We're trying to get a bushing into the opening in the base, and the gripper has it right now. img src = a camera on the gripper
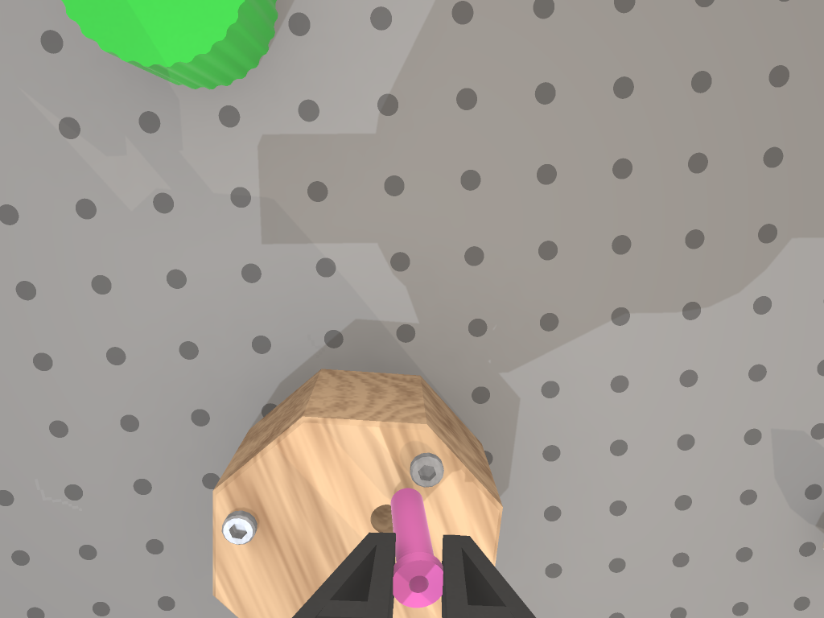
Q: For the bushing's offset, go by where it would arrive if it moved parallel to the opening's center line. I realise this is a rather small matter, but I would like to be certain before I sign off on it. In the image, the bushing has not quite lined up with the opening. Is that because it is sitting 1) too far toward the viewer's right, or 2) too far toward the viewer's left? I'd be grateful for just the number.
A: 1
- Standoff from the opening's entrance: 1.8 mm
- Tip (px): (406, 502)
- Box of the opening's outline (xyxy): [370, 504, 403, 533]
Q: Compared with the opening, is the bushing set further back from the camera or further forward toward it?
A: Further forward
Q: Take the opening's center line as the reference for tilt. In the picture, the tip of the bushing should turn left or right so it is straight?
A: right
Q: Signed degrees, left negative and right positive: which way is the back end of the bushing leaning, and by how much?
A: +4°
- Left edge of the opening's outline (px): (370, 519)
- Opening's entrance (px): (386, 519)
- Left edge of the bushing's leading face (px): (390, 503)
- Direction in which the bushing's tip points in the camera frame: [-0.09, -0.22, 0.97]
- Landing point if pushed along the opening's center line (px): (406, 497)
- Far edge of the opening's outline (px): (387, 533)
